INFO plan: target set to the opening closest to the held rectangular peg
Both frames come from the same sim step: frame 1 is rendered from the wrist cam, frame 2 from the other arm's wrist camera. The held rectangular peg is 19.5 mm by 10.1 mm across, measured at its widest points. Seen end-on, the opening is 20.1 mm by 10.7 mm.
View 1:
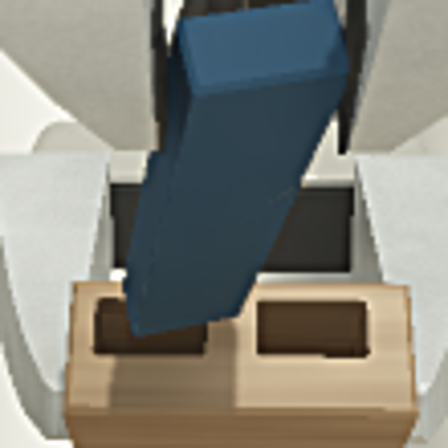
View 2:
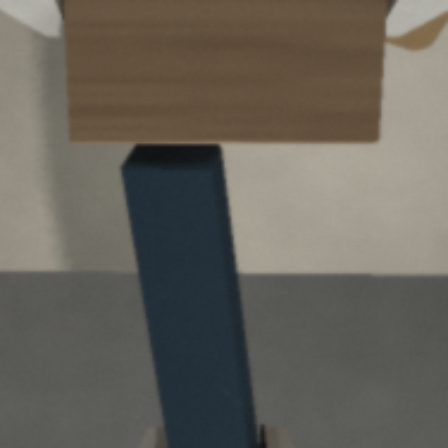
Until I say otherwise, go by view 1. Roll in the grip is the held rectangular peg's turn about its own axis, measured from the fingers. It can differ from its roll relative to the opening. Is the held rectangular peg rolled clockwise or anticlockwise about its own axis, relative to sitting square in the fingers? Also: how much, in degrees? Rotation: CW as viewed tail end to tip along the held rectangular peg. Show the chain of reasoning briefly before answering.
Across its tip, its midline runs from [130, 310] to [230, 291]
Square in the fingers, that would run from [129, 298] to [231, 303]
So it's rolled about 14° anticlockwise
=> 14° anticlockwise

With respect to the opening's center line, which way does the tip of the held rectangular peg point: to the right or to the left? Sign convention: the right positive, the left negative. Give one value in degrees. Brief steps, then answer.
Tip at [180, 300]
50 mm back along its center line: [216, 191]
If it were straight, that would be at [175, 170]
The difference has a component of 39.4 px to the right
At about 6.92 px/mm, that's 39.4 / 6.92 = 5.7 mm
Its tail end leans asin(5.7 / 50) = 7° that way, so its tip points to the left
=> -7

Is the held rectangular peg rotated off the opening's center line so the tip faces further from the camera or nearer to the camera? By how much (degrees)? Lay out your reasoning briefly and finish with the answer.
Tip at [180, 300]
50 mm back along its center line: [216, 191]
If it were straight, that would be at [175, 170]
The difference has a component of 22.3 px nearer to the camera
At about 6.2 px/mm, that's 22.3 / 6.2 = 3.6 mm
Its tail end leans asin(3.6 / 50) = 4° that way, so its tip points further from the camera
=> 4° further

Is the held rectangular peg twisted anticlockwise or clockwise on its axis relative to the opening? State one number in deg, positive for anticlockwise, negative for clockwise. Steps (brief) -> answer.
Across its tip, its midline runs from [130, 310] to [230, 291]
Matched to the opening, that would run from [129, 298] to [231, 303]
So it's rolled about 14° anticlockwise
=> +14

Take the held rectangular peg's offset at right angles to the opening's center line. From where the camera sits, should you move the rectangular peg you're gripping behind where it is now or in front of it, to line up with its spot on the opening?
In front

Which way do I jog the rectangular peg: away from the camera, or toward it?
toward

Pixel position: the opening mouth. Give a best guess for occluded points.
[150, 326]

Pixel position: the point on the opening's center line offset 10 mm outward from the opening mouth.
[148, 305]

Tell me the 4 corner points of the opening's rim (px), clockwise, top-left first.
[95, 298], [207, 299], [206, 356], [92, 355]

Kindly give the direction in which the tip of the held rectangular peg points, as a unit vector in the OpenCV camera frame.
[-0.14, 0.47, 0.87]

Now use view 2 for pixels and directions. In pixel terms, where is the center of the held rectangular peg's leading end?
[171, 153]

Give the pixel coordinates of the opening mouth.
[145, 128]

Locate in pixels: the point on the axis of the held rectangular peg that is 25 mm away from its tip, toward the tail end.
[186, 255]

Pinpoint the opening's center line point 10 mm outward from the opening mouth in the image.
[146, 172]

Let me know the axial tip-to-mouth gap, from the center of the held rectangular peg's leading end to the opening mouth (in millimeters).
4.2

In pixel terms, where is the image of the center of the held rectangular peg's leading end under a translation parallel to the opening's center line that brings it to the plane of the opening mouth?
[170, 134]

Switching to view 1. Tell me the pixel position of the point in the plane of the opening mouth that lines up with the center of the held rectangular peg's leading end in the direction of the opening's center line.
[180, 309]

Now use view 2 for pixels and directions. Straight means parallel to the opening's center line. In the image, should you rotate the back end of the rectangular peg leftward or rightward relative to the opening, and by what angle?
Leftward, 7°
